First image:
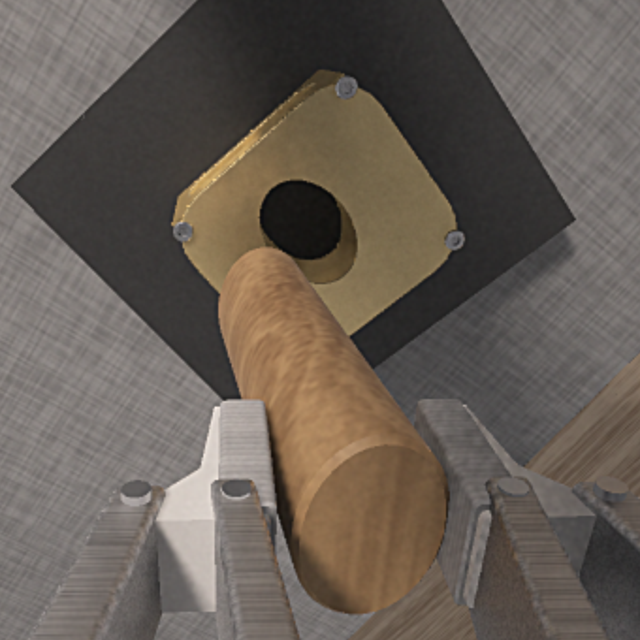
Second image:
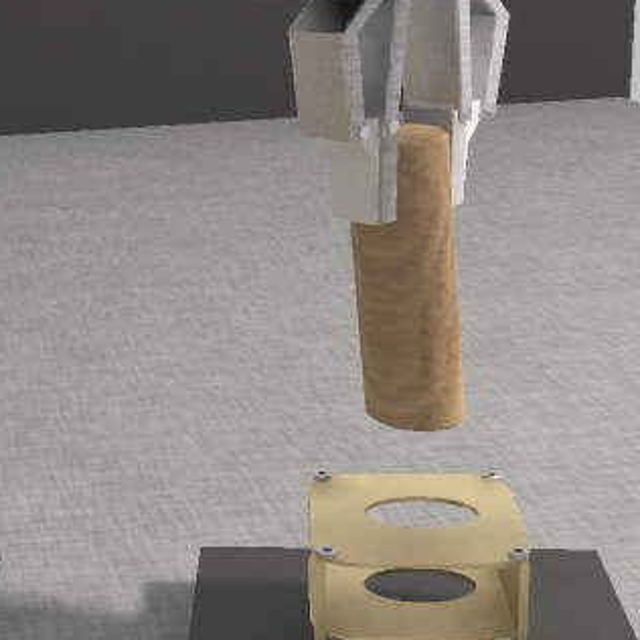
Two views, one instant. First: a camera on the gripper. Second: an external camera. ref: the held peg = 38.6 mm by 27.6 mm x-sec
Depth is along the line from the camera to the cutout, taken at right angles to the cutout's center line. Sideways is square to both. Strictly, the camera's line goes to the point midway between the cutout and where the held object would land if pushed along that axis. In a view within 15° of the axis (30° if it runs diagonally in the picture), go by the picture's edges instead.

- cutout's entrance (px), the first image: (309, 233)
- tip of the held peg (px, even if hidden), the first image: (262, 307)
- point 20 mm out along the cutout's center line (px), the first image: (317, 250)
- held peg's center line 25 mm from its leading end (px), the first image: (279, 341)
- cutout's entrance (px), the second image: (421, 512)
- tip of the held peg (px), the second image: (414, 415)
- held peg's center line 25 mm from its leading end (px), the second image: (410, 350)
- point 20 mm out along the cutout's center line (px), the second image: (422, 458)
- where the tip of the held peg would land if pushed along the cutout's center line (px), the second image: (413, 486)
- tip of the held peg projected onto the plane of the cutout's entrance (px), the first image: (257, 279)

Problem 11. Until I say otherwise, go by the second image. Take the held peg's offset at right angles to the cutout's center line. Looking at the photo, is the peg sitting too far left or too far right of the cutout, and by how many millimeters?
Too far left, 2.8 mm

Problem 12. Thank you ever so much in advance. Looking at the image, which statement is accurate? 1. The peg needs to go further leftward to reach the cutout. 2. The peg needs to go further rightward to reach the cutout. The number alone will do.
2

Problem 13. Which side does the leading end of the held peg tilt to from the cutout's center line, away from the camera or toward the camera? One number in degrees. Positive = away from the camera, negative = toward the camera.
4

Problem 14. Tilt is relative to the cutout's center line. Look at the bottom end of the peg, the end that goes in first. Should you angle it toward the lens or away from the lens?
toward

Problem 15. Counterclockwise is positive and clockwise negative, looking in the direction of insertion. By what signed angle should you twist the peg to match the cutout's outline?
+41°

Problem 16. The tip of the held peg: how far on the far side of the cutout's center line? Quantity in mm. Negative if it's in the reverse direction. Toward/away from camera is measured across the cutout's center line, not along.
23.1

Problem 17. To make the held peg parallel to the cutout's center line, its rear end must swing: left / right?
right

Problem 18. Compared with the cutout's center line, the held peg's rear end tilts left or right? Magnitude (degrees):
5° left

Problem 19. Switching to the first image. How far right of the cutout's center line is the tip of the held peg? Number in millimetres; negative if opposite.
-21.6

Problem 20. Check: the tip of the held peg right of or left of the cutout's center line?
left

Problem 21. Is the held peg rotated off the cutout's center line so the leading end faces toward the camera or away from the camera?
toward

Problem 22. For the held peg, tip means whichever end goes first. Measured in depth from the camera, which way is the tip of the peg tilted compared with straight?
Toward the camera

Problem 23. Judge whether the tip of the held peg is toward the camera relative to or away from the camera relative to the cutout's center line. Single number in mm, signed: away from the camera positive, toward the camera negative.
8.7

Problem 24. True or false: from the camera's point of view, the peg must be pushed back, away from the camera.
False
